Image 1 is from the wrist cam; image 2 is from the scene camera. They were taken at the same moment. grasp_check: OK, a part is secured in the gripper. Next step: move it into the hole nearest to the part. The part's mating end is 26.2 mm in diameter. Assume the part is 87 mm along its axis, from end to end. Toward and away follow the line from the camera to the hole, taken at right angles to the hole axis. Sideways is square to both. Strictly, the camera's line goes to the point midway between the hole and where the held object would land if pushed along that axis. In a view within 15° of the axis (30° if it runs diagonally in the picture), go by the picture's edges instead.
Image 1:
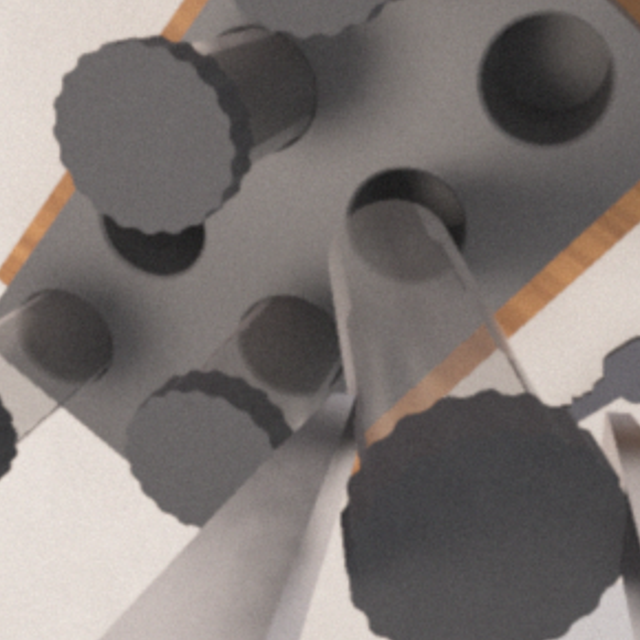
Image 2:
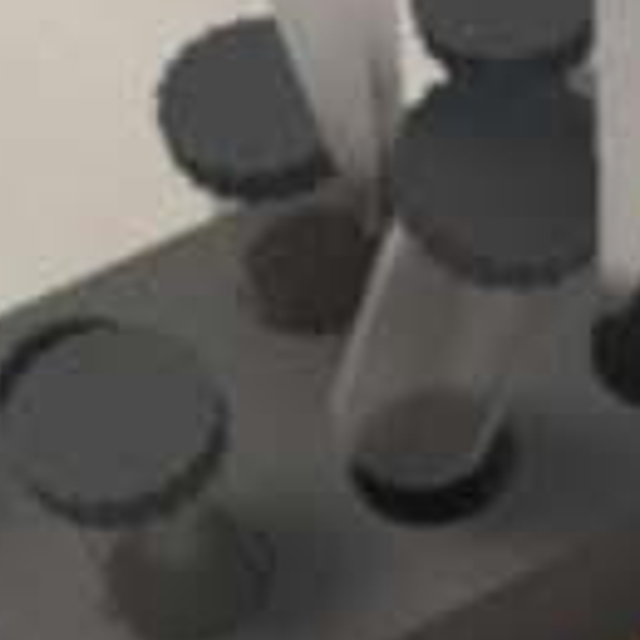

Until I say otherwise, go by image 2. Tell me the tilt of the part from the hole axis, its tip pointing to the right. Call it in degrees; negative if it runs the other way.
-16
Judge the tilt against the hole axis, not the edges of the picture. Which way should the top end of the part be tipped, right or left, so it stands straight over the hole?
It should be tipped left.
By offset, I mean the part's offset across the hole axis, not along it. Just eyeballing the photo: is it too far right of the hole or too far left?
It's too far left.
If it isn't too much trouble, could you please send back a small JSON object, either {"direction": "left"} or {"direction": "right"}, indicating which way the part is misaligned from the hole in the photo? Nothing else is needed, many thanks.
{"direction": "left"}
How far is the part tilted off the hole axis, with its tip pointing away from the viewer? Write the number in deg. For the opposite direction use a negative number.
14
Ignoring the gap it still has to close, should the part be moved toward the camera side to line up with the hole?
No
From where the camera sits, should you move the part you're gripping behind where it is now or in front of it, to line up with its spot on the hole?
Behind
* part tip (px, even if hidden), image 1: [390, 257]
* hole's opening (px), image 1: [405, 227]
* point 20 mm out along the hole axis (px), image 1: [384, 259]
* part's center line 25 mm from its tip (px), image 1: [408, 309]
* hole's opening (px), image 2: [431, 456]
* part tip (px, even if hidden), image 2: [412, 417]
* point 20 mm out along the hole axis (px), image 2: [410, 389]
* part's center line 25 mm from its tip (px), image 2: [438, 351]
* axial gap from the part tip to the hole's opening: 14.3 mm
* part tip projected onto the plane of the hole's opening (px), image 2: [427, 464]
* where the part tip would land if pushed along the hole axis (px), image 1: [405, 234]
